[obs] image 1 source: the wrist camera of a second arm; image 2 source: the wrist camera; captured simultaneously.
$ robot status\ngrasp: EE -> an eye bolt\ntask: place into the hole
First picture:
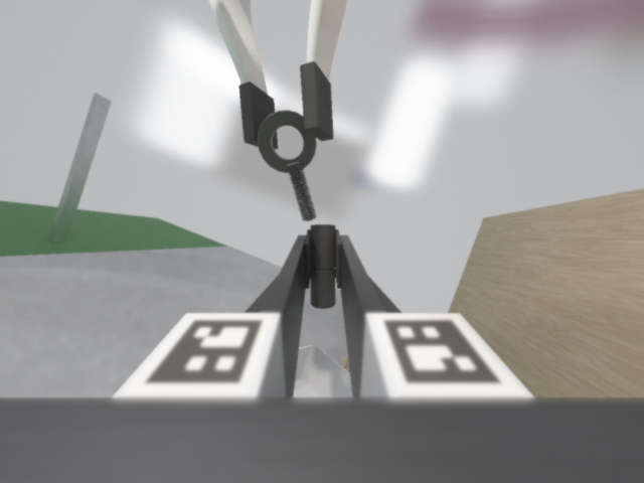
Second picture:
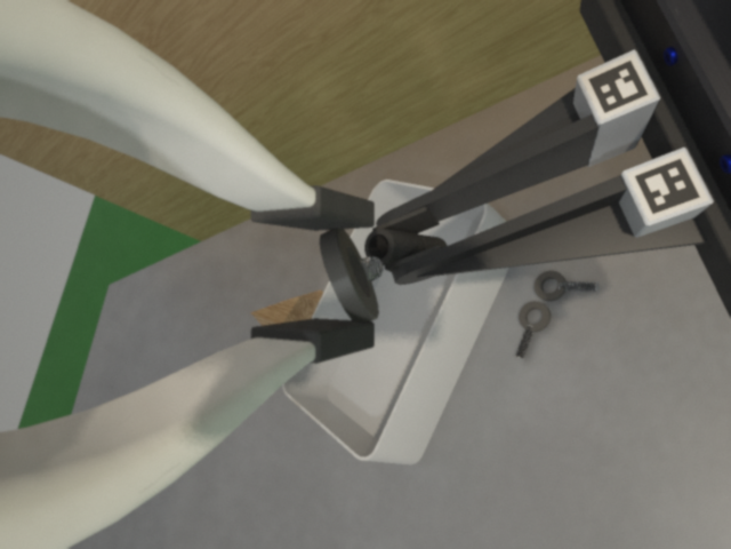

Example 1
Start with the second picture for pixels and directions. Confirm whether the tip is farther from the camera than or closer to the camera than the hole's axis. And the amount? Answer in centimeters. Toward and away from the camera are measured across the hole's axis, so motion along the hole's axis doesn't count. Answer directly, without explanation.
Closer, 0.06 cm
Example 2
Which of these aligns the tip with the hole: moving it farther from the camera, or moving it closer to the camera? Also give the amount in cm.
Farther, 0.06 cm
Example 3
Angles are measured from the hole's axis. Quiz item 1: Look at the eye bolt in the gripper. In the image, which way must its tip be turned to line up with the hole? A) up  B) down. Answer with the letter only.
B
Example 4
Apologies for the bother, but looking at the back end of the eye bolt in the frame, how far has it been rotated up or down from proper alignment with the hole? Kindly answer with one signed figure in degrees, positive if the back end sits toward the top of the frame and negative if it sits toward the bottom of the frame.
-2°
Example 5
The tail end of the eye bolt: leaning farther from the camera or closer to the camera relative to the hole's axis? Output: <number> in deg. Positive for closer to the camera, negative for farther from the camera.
28
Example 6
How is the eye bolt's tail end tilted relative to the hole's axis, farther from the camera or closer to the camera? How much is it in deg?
Closer, 28°
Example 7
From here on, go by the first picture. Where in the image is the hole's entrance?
(323, 225)
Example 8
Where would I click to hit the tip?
(309, 218)
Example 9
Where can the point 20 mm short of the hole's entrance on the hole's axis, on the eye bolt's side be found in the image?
(323, 185)
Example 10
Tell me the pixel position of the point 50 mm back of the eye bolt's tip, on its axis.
(278, 112)
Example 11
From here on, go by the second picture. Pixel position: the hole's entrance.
(378, 246)
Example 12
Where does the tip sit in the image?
(372, 268)
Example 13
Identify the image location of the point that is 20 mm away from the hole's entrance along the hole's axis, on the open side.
(340, 243)
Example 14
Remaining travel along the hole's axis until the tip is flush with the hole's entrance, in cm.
0.35 cm
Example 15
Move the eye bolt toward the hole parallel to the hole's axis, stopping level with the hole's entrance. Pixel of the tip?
(378, 268)
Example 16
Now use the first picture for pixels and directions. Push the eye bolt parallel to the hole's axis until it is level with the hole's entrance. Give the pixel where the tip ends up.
(309, 225)
